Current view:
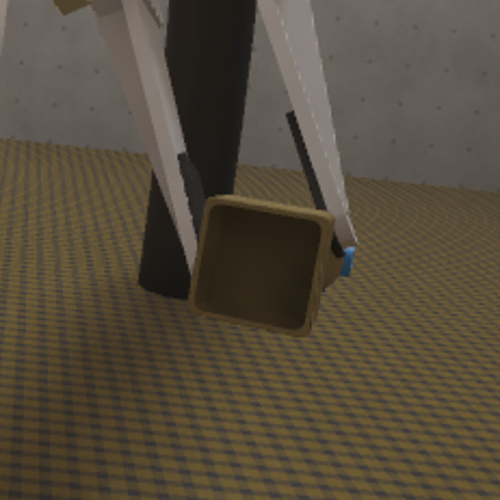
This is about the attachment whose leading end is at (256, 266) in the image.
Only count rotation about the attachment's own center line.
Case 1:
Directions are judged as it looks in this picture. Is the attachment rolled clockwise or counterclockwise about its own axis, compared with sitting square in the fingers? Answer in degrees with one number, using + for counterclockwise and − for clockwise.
-30

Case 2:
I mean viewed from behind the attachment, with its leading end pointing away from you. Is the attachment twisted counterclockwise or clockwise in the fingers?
Counterclockwise

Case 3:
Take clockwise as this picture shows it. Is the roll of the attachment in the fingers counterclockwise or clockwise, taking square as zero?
Clockwise

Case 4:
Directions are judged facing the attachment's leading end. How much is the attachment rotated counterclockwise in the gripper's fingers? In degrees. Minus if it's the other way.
-30
